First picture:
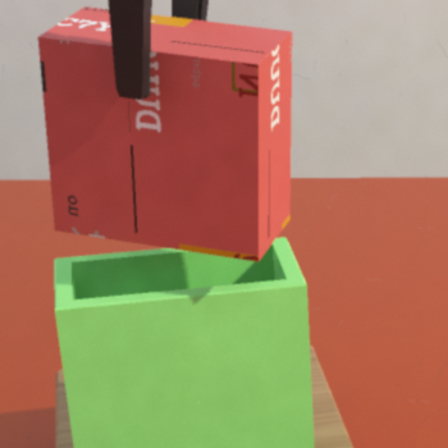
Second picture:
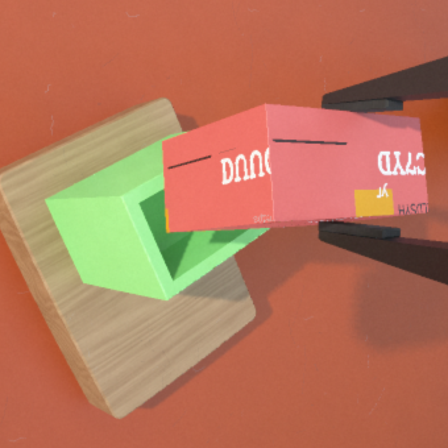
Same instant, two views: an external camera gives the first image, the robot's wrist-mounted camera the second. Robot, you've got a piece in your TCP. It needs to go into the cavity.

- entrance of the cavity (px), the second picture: (219, 203)
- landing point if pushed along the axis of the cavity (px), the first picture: (179, 277)
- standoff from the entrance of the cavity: 13 mm

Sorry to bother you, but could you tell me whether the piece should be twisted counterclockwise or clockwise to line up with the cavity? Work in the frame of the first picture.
Counterclockwise

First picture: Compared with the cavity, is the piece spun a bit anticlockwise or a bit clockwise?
clockwise
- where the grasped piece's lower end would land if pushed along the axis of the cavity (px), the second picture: (213, 188)
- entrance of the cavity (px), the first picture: (177, 270)
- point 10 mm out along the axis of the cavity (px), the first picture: (173, 231)
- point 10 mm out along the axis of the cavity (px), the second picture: (241, 202)
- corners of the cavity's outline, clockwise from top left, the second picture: (138, 203), (260, 132), (287, 202), (173, 281)
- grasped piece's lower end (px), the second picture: (241, 186)

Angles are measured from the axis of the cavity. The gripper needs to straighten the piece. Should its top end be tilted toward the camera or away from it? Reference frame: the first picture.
away

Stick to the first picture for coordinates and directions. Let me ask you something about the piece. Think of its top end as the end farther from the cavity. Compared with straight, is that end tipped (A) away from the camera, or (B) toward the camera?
B
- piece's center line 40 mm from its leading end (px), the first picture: (168, 57)
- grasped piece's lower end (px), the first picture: (174, 225)

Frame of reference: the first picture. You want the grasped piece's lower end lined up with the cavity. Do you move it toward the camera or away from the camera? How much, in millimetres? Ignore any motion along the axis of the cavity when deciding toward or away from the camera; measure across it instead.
away, 5 mm

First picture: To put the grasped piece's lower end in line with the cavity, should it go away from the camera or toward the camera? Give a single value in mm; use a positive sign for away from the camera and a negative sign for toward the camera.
5
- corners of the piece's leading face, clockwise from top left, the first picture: (54, 230), (97, 191), (289, 219), (258, 262)
